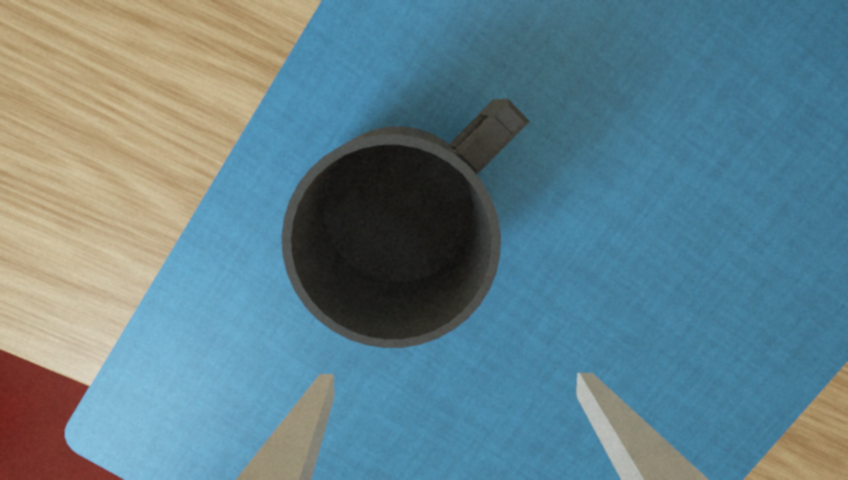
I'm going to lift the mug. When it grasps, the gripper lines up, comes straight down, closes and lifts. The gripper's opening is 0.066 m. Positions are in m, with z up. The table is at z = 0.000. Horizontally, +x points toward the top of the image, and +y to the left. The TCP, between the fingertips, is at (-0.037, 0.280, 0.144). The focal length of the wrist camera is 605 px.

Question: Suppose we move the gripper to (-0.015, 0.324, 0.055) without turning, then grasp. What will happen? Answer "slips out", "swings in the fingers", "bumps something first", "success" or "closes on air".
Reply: success
